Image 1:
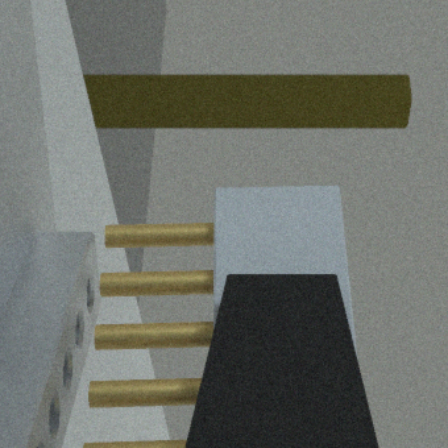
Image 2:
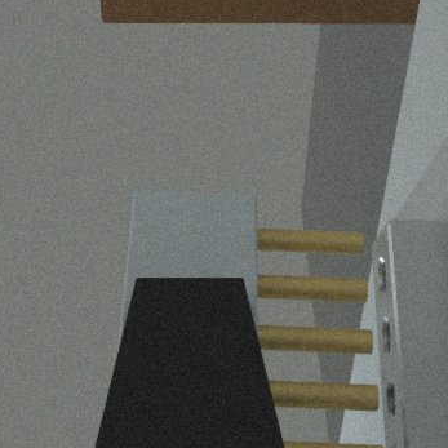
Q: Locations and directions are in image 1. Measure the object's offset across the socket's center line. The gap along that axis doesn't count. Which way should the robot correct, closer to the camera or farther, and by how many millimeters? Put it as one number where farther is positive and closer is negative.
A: -6.1 mm
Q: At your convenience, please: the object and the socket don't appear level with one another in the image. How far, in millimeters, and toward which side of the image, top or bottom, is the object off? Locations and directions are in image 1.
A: Toward the top, 4.0 mm
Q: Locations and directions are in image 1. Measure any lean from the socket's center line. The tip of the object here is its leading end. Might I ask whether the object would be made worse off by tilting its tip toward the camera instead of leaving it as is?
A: Yes
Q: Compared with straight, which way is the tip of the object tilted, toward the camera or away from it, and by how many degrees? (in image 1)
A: Toward the camera, 1.8°
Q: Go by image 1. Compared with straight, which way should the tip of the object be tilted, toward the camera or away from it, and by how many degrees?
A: Away from the camera, 1.8°
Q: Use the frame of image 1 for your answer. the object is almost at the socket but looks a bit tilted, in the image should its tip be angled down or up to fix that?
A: its tip should be angled up.
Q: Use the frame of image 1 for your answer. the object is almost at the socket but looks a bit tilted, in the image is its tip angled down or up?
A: its tip is angled down.
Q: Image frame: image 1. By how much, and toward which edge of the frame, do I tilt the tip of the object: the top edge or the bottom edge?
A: 1.5° toward the top edge
